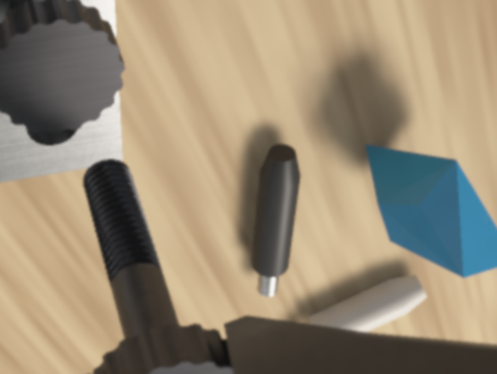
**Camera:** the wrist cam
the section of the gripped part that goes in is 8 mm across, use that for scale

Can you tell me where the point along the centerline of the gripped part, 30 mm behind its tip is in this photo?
x=148, y=321
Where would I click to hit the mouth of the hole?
x=52, y=124
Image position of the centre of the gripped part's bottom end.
x=106, y=176
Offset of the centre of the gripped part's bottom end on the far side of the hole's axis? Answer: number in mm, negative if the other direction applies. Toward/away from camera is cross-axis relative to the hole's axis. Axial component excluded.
-0.7
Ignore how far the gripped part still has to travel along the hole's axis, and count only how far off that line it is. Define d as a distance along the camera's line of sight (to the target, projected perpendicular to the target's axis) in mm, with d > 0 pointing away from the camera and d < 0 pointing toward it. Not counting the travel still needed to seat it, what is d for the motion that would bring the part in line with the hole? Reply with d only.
0.7
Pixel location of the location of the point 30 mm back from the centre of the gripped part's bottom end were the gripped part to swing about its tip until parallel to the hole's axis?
x=148, y=321
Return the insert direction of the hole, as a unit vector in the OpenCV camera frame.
[-0.21, -0.72, 0.66]
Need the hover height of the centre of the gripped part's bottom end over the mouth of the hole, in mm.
16.5 mm
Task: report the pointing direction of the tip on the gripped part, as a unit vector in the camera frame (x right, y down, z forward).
[-0.21, -0.72, 0.66]
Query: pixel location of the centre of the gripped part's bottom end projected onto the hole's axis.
x=69, y=190
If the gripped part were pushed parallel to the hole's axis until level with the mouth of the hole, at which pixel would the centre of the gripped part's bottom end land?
x=87, y=112
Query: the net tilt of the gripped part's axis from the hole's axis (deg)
0°
